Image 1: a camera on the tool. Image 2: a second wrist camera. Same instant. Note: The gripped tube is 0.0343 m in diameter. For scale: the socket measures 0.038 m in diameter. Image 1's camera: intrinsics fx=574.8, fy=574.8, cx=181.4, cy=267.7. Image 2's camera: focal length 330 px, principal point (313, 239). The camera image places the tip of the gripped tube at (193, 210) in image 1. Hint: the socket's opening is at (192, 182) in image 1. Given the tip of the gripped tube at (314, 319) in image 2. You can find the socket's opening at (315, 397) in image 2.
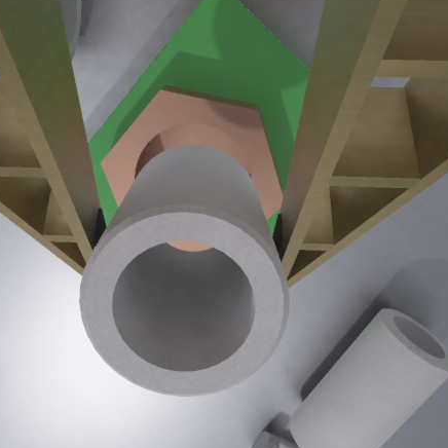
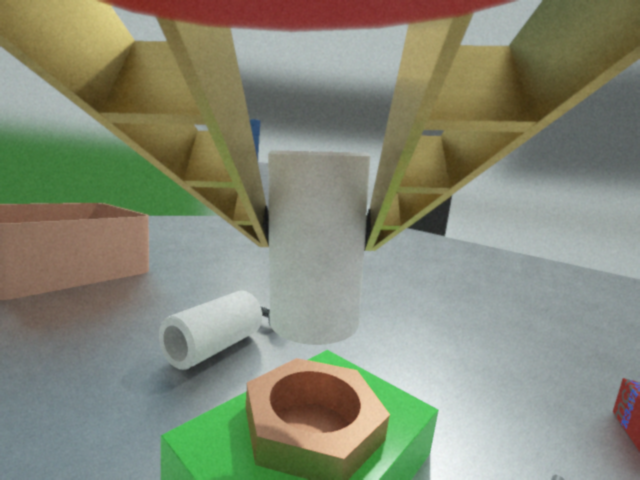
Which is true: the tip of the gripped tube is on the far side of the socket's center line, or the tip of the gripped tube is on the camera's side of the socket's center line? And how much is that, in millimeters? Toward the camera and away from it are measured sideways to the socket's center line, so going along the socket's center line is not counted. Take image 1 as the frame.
3.8 mm to the camera's side
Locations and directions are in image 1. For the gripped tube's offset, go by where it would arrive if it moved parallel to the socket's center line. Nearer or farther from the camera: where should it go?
farther
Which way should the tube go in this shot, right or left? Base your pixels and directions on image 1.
It should go left.
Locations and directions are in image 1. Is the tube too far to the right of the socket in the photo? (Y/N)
Y
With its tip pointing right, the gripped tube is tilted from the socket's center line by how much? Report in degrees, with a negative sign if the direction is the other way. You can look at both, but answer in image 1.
-3
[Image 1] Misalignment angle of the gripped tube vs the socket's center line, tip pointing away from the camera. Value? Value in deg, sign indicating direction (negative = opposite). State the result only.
5
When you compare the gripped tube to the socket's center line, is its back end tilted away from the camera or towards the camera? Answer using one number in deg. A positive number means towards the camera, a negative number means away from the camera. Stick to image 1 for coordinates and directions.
5
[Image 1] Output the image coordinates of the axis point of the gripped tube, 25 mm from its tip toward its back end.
(190, 238)
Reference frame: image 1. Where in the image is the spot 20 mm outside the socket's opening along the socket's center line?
(185, 201)
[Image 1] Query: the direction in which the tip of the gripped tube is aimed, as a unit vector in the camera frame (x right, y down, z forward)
[0.04, -0.35, 0.94]
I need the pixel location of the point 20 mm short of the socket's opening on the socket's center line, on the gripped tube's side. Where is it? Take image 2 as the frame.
(319, 354)
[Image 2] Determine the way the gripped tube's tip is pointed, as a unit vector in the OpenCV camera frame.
[-0.02, 0.97, 0.26]
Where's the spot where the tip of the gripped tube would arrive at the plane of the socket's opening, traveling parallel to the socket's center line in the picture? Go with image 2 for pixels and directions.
(306, 401)
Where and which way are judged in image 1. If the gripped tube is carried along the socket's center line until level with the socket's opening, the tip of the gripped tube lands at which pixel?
(203, 174)
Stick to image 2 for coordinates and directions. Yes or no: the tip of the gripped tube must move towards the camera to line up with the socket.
No
